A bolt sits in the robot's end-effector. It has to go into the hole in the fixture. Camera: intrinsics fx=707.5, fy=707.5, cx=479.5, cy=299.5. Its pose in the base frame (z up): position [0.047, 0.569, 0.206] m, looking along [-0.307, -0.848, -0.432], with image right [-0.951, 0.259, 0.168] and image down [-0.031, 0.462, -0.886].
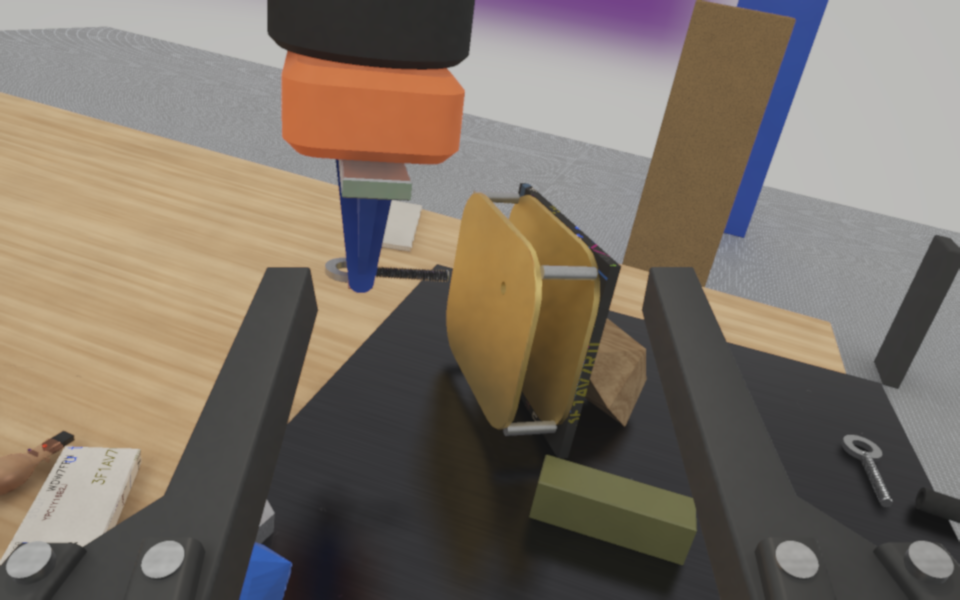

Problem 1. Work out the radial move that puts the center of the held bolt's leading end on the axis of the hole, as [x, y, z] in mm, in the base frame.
[-0.5, 10.4, 0.0]
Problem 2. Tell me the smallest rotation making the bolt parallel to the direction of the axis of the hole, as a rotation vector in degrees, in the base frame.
[0, -1, 6]
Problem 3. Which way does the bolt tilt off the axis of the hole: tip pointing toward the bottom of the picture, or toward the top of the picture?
Down
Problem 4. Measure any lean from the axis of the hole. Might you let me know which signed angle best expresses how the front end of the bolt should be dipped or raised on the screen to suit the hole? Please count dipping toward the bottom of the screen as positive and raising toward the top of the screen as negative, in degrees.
-2°
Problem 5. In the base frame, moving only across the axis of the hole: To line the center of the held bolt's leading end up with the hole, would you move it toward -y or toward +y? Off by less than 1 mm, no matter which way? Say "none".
+y
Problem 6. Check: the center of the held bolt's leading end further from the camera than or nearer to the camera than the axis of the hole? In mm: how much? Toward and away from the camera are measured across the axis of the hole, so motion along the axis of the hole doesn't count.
Further, 9.4 mm
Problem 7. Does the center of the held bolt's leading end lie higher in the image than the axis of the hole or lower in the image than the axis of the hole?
Higher
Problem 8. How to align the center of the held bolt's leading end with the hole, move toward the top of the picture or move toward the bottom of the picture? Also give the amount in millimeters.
Down, 4.5 mm
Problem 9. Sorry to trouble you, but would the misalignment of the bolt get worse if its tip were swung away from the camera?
No
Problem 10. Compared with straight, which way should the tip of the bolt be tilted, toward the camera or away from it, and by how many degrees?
Away from the camera, 6°
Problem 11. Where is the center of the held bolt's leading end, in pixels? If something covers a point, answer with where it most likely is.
(447, 276)
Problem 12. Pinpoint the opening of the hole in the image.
(503, 288)
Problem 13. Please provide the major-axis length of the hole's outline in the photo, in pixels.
14 px
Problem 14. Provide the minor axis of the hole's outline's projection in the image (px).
5 px
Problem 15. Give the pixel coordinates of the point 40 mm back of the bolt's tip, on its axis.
(347, 270)
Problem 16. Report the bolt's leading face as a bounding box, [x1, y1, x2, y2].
[446, 270, 449, 282]
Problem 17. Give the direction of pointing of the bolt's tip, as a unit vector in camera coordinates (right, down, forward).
[0.97, 0.05, 0.25]
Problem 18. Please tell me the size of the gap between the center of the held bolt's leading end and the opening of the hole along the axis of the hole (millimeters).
20.4 mm
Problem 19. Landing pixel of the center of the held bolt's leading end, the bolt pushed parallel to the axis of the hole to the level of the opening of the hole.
(494, 277)
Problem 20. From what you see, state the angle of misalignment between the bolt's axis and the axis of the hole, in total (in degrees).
7 degrees
